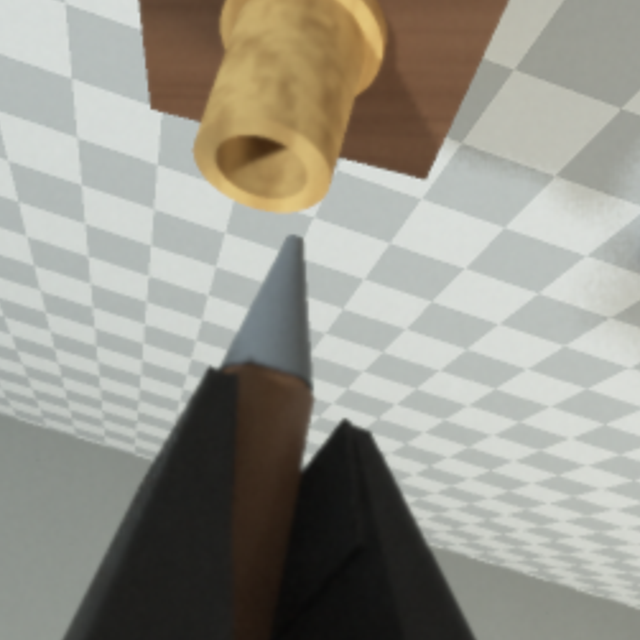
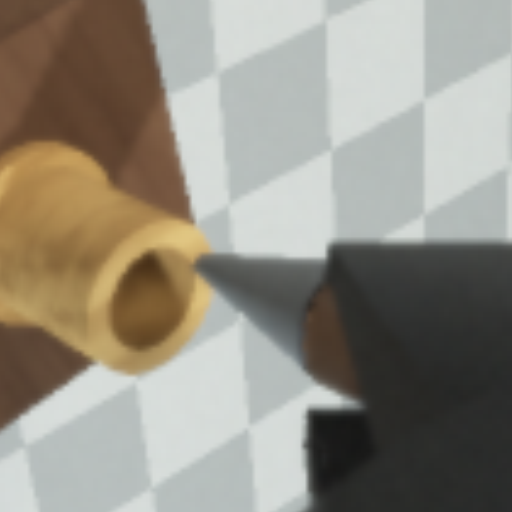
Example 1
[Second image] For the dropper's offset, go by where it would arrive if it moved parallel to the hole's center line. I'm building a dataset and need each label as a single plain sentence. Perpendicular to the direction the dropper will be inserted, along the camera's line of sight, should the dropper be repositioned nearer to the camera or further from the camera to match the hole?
It should be repositioned further from the camera.
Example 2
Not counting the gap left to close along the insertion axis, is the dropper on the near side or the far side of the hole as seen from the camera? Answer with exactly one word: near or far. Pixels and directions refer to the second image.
near
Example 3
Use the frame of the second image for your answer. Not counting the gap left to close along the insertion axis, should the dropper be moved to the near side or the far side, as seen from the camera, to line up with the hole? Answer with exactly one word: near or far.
far
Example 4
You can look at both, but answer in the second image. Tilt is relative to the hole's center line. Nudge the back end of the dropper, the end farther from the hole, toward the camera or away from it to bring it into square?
Away from it
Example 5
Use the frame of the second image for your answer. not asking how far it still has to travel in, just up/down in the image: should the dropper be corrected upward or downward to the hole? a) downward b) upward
a
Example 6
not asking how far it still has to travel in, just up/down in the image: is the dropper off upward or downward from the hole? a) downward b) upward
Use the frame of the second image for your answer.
b
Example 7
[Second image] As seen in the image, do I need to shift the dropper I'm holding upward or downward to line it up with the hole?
downward
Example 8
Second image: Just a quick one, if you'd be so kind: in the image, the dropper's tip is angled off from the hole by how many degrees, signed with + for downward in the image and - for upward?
+2.8°
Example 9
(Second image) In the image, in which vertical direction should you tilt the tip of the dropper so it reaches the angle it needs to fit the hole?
Up
